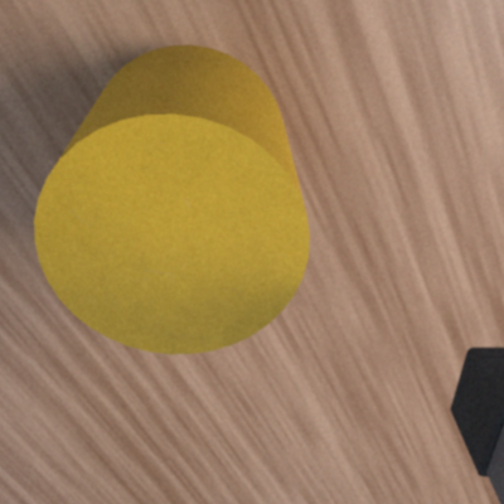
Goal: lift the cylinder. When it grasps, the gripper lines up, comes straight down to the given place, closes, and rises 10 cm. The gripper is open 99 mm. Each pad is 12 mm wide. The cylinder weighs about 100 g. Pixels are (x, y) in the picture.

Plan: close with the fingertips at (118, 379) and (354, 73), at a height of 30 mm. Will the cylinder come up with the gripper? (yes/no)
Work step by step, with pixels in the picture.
Way in: clear.
The fingers overlap it by 25 mm from their tips.
Width at the pads: 47 mm
Once gripped, the pads press on it about 20° from head-on.
Weight: about 100 g
Center of mass: (181, 189), 15 mm horizontally from the middle of where it's gripped
The pads can hold that.
Answer: yes
